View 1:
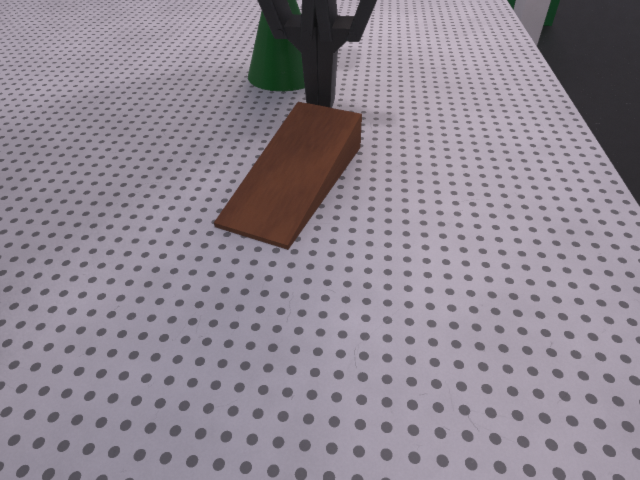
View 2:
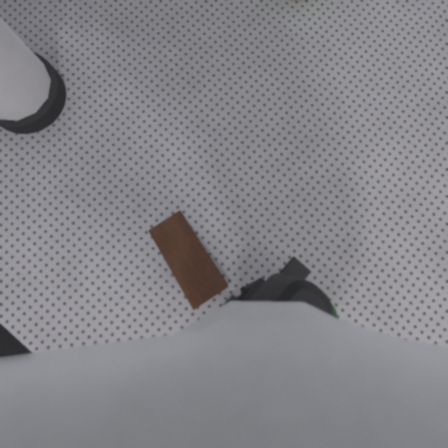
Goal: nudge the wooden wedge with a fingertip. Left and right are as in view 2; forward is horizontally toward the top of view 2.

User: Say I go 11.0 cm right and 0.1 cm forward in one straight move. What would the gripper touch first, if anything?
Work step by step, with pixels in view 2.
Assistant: Path of the gripper's tip: (235, 306) to (345, 305)
Height above the table: 1.1 cm to 1.1 cm
After 4.5 cm, a finger hits the cone at (292, 308).
Answer: The cone
